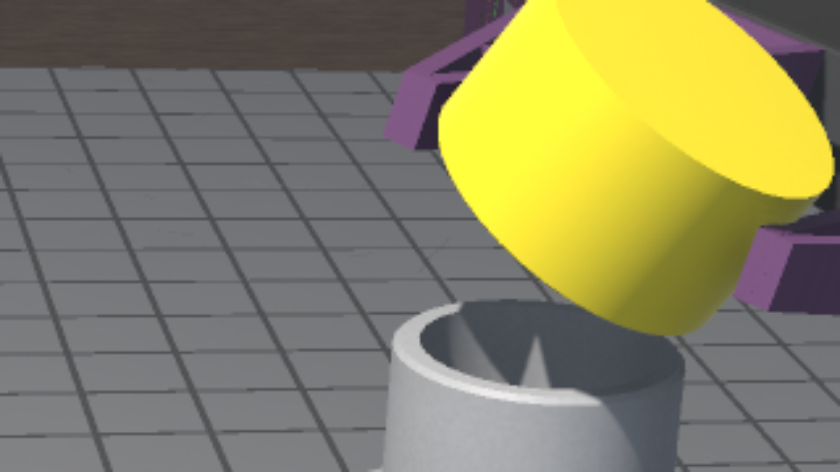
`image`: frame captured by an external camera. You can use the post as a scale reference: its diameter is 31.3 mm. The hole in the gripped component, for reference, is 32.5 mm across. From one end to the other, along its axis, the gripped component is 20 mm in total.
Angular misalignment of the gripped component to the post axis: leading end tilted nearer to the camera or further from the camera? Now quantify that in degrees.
14 degrees further
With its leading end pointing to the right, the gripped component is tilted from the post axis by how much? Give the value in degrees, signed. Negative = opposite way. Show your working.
Leading end at (577, 211)
20 mm back along its center line: (692, 75)
If it were straight, that would be at (594, 24)
The difference has a component of 101.4 px to the right
At about 9.87 px/mm, that's 101.4 / 9.87 = 10.3 mm
Its upper end leans asin(10.3 / 20) = 31° that way, so its leading end points to the left
=> -31
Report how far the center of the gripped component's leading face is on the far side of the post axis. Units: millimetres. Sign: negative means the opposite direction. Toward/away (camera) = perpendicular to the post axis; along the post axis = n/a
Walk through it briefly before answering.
Leading end at (577, 211), post at (539, 346)
Gap along the axis ≈ 16.5 mm
Pushed straight on, it lands at (563, 361)
Its miss has a component of 12.8 px nearer to the camera
Scale that way ≈ 3.21 px/mm
Offset = 12.8 / 3.21 = 4.0 mm
=> -4.0
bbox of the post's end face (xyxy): [399, 299, 679, 397]
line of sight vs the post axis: 70 degrees
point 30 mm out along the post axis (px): (564, 74)
